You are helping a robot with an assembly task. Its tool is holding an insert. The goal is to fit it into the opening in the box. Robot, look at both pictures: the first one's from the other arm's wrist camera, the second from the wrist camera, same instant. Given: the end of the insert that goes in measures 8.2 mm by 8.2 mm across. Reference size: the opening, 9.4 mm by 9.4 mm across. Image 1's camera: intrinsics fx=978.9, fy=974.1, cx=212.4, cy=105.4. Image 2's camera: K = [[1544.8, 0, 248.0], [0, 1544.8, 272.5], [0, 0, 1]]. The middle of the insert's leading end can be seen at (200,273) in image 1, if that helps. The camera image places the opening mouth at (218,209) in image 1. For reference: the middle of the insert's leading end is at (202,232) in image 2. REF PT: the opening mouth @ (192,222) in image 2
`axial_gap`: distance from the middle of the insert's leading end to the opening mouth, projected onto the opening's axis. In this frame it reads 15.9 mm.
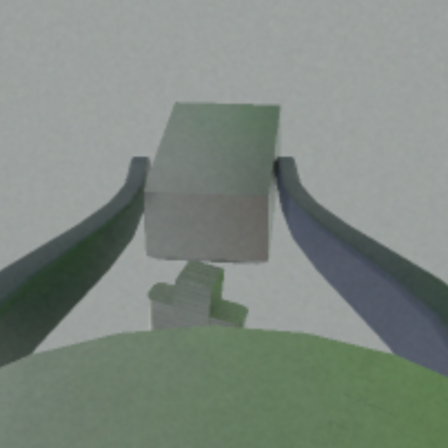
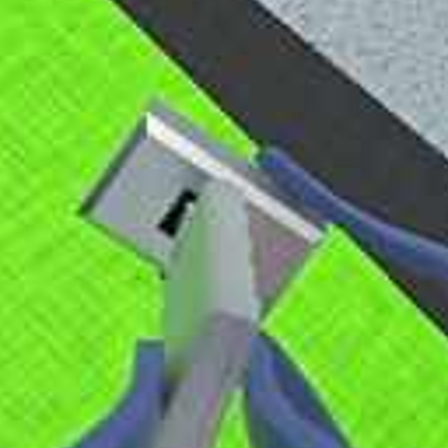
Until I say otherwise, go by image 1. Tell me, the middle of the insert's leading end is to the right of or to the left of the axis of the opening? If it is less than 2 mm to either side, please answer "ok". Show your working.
Tip at (200,273), opening at (218,209)
Gap along the axis ≈ 15.9 mm
Pushed straight in, it lands at (198,209)
Its miss has a component of 20.7 px left
Scale that way ≈ 4.86 px/mm
Offset = 20.7 / 4.86 = 4.3 mm
=> Left
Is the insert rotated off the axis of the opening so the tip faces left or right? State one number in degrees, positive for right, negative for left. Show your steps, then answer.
Tip at (200,273)
10 mm back along its center line: (196,311)
If it were straight, that would be at (201,311)
The difference has a component of 4.6 px left
At about 4.6 px/mm, that's 4.6 / 4.6 = 1.0 mm
Its rear end leans asin(1.0 / 10) = 6° that way, so its tip points right
=> 6
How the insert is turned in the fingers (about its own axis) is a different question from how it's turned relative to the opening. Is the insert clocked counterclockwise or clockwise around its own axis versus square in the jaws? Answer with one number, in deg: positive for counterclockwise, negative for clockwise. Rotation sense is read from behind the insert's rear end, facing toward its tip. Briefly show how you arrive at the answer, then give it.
Across its tip, its midline runs from (183,268) to (217,278)
Square in the fingers, that would run from (186,265) to (213,281)
So it's rolled about 22° clockwise
=> -22
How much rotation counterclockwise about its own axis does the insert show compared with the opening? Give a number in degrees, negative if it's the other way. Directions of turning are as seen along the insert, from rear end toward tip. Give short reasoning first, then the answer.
Across its tip, its midline runs from (183,268) to (217,278)
Matched to the opening, that would run from (182,270) to (218,275)
So it's rolled about 13° counterclockwise
=> 13
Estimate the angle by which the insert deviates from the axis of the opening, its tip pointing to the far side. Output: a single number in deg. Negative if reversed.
-1
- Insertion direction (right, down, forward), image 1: [-0.02, -0.91, -0.42]
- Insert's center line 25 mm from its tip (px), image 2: (203,271)
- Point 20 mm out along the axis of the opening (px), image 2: (185,259)
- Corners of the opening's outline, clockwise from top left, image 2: (185,186), (229,216), (199,257), (156,228)
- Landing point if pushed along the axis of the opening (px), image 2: (207,204)
